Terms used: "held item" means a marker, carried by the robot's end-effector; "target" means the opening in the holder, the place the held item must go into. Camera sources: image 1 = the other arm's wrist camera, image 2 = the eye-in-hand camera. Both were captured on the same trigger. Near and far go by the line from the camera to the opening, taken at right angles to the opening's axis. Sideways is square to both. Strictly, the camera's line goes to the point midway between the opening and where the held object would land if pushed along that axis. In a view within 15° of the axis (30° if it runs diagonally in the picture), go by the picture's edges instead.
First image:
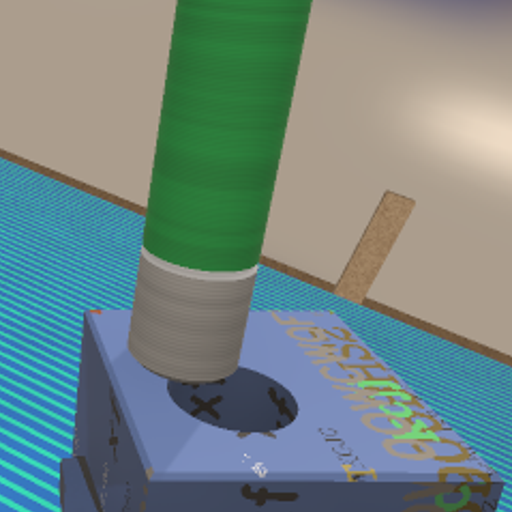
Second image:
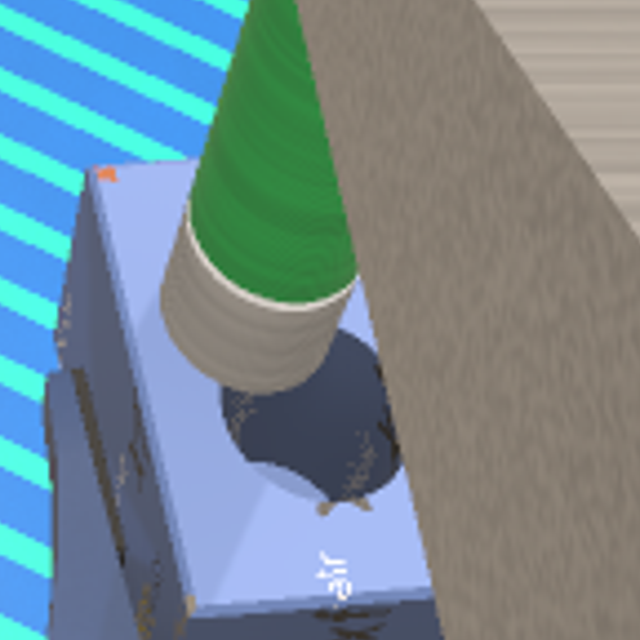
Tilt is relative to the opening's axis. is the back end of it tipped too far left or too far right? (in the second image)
right
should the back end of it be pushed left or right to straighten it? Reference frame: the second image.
left
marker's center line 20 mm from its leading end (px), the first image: (209, 195)
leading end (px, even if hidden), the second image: (242, 317)
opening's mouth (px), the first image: (231, 395)
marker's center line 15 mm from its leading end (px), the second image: (281, 211)
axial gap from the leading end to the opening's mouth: 0 mm
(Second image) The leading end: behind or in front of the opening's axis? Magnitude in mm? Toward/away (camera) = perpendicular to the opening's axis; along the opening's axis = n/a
4 mm behind
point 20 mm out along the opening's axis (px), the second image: (366, 266)
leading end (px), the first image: (180, 359)
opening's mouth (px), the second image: (315, 408)
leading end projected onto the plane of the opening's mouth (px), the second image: (242, 319)
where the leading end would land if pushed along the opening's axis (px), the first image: (180, 361)
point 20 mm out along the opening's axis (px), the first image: (260, 220)
